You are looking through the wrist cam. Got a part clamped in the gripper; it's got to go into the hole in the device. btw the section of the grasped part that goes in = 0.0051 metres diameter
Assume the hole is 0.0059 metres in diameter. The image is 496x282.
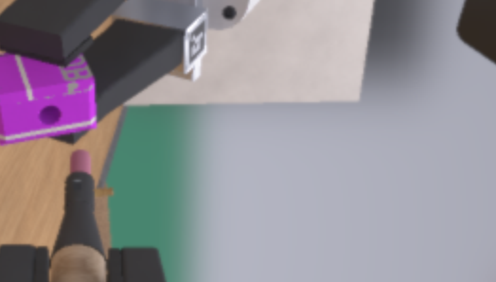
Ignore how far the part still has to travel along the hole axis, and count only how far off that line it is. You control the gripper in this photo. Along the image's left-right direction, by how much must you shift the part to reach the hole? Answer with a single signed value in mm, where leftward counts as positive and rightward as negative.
+3.4 mm

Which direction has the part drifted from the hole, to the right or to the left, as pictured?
It has drifted to the right.

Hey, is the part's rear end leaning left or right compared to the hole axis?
left

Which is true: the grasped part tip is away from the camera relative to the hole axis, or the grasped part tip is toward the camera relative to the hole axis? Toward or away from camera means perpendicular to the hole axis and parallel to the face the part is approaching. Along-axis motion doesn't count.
away

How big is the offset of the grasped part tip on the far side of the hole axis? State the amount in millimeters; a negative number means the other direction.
7.4

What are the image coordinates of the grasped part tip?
(80, 157)

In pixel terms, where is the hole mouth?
(50, 115)

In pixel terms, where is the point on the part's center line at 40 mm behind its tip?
(77, 267)

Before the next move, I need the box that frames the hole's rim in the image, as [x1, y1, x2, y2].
[39, 105, 60, 125]

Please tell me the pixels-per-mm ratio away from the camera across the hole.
3.2

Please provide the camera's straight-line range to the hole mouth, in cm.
17.8 cm

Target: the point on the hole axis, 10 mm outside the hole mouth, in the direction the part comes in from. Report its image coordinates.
(57, 136)

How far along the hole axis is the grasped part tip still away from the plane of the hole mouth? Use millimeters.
11.6 mm

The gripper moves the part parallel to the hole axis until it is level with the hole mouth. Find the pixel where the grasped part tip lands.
(70, 132)

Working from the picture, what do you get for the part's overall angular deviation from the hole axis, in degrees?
13.9°
